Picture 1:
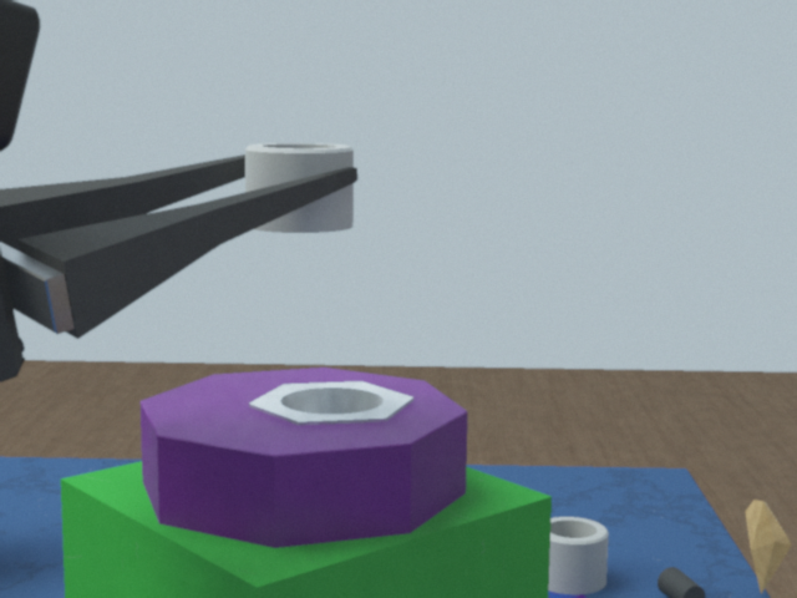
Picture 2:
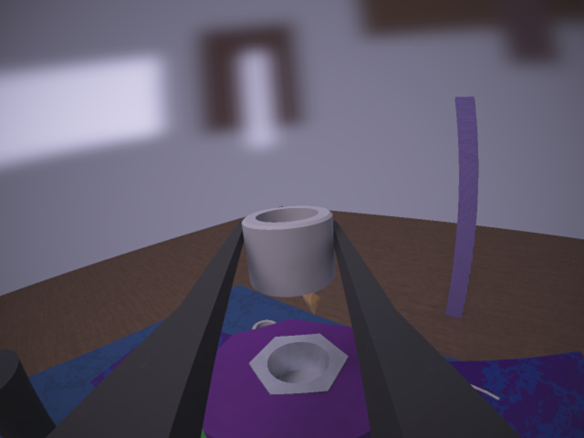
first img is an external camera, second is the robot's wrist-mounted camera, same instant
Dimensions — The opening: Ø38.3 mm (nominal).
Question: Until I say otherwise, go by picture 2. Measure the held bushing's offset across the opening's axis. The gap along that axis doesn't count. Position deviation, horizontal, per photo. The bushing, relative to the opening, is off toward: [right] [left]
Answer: Right
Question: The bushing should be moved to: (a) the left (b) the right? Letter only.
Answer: a
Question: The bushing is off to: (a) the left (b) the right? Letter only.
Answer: b
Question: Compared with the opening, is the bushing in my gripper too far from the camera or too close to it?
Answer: It's too close to the camera.
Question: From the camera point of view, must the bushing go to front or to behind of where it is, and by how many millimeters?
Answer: To behind, 16.3 mm
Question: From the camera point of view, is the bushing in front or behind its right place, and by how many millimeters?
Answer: In front, 16.3 mm
